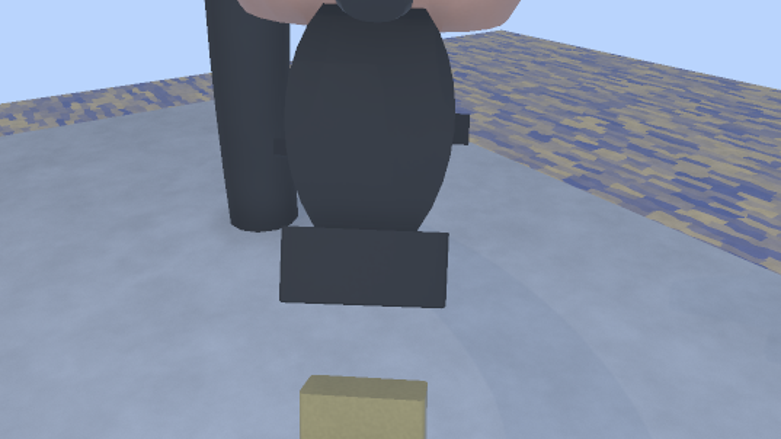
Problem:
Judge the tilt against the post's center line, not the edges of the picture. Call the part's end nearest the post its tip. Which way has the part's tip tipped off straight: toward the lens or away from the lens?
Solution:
Toward the lens, by 6.6°.
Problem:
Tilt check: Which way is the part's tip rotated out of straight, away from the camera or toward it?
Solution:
The tip is rotated 6.6° toward the camera.
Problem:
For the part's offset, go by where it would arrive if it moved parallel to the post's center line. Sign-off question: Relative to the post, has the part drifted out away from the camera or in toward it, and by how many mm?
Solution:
In toward the camera, 4 mm
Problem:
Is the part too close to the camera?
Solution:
Yes.
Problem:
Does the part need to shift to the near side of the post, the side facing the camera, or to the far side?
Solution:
far
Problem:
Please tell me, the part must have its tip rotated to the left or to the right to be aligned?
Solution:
To the right.
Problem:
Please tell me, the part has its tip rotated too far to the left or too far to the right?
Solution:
Too far to the left.
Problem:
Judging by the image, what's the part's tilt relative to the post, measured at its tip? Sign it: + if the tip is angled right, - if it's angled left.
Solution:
-2.0°
